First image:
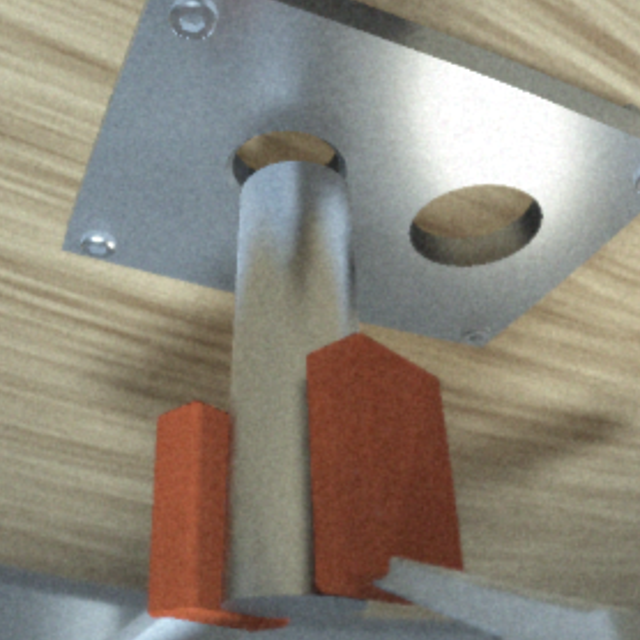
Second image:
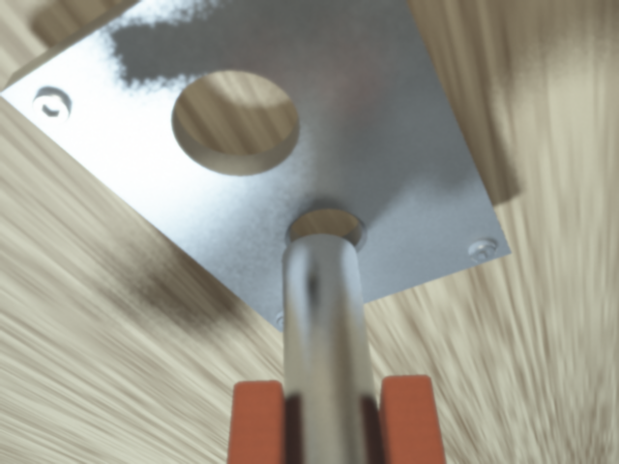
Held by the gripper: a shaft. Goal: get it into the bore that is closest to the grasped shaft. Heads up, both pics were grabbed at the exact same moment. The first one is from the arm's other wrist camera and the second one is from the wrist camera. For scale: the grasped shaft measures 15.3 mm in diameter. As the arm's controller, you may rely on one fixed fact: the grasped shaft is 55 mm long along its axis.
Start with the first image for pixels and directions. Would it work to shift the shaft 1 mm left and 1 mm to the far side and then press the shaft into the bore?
Yes. It's already straight, so go ahead.
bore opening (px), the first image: [285, 173]
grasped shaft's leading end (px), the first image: [296, 198]
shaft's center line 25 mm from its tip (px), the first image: [296, 358]
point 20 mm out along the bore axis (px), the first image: [284, 290]
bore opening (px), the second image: [326, 238]
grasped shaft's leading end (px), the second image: [319, 258]
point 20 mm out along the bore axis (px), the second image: [333, 318]
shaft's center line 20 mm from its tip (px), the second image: [325, 345]
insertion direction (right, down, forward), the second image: [-0.05, -0.74, 0.67]
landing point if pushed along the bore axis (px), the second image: [317, 238]
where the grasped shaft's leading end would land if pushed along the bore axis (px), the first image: [295, 168]
